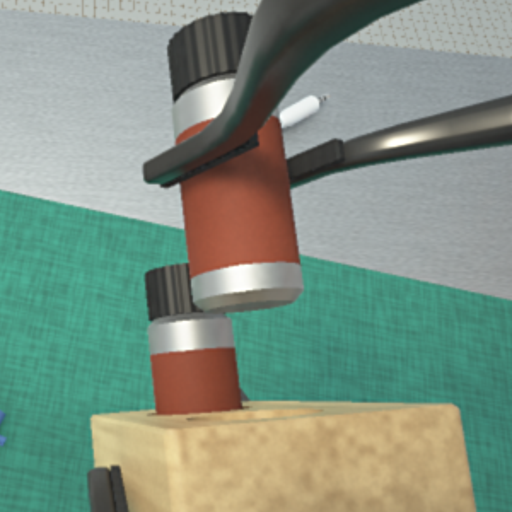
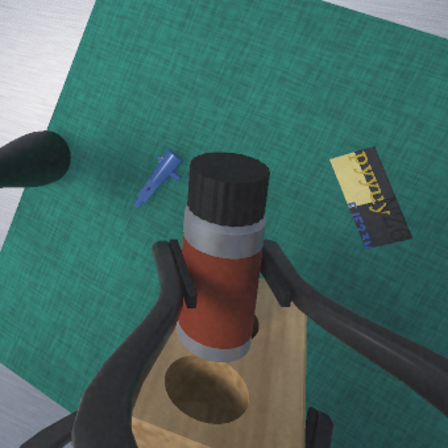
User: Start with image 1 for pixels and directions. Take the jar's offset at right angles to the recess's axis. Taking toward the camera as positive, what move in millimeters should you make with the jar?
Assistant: -1.7 mm

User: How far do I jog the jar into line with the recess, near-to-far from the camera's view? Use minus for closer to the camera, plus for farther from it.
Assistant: +1.7 mm

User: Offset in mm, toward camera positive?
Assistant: 1.7 mm

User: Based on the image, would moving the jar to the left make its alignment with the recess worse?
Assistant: No

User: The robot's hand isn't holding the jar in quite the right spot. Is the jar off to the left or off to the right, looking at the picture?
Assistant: It's off to the right.
